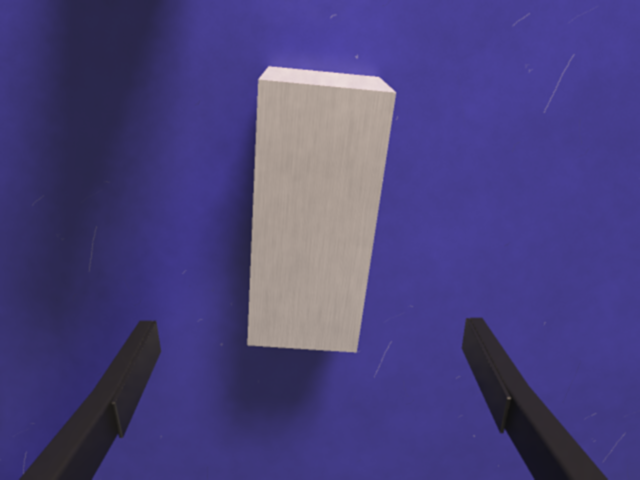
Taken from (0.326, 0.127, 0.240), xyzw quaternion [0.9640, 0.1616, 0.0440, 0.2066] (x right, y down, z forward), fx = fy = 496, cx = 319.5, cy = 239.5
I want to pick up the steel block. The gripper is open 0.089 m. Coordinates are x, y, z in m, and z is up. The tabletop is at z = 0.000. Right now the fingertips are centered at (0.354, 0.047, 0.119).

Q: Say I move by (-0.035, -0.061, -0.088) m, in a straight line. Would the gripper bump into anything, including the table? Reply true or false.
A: true

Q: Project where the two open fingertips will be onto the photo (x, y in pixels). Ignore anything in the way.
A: (112, 309) and (294, 307)

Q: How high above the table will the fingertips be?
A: 0.031 m
